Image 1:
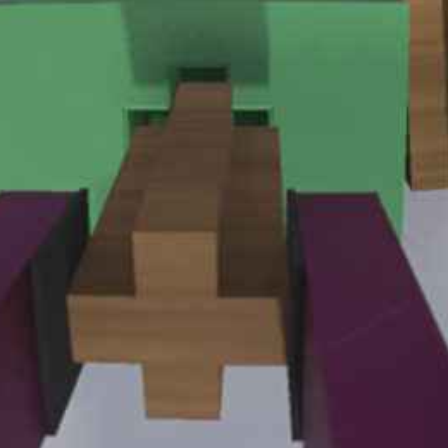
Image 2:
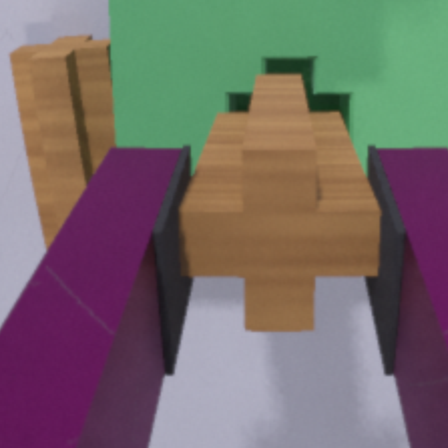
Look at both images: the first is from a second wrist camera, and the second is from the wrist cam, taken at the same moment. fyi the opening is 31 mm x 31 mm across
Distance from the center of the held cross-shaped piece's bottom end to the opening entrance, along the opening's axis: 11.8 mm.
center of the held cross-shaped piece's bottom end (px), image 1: (207,150)
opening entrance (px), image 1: (198,138)
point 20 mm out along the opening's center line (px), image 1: (191,159)
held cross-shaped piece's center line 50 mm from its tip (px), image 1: (189,259)
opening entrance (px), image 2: (289,118)
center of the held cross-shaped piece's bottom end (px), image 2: (278,133)
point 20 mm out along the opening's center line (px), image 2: (290,146)
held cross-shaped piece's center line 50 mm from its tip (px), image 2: (279,199)
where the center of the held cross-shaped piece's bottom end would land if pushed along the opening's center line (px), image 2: (278,118)
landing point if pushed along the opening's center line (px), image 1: (210,138)

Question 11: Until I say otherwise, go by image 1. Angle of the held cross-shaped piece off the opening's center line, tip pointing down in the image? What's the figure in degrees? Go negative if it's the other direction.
-6

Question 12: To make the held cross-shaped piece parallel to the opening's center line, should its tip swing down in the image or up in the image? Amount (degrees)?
down, 6°

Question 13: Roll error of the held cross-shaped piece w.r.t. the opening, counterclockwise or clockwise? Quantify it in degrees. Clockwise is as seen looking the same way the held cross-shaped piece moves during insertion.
0°

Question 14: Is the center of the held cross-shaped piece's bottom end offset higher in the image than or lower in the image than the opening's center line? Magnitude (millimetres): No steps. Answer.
lower, 0.1 mm
